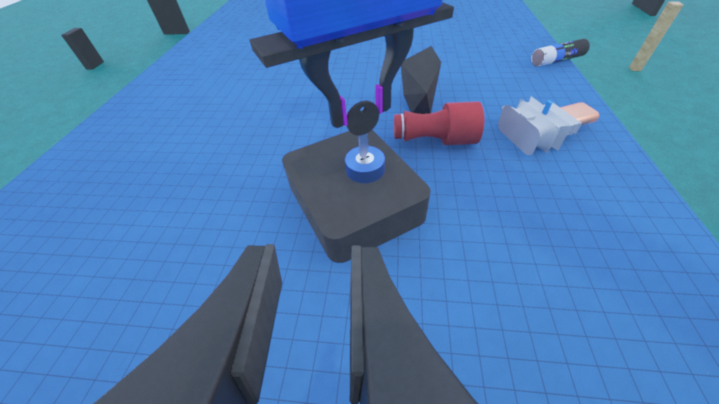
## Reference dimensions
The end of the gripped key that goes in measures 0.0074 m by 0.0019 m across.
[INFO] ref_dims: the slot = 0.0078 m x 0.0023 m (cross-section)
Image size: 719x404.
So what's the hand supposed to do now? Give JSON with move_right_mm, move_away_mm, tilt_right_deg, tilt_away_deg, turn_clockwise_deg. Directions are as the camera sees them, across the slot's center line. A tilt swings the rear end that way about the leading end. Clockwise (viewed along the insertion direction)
{"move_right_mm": 0.0, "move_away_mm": 0.0, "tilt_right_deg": 0, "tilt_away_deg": 0, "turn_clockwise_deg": 0}

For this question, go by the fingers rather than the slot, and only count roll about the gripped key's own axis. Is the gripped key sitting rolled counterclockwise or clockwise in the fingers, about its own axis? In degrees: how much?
Unclear from this view: somewhere between 11° clockwise and 26° counterclockwise. A closer look or another angle would help.
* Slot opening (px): (364, 158)
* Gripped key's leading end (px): (364, 157)
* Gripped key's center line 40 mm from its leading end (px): (362, 110)
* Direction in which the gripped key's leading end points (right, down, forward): [0.05, 0.67, 0.74]

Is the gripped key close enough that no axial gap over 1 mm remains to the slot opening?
Yes
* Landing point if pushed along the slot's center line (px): (364, 158)
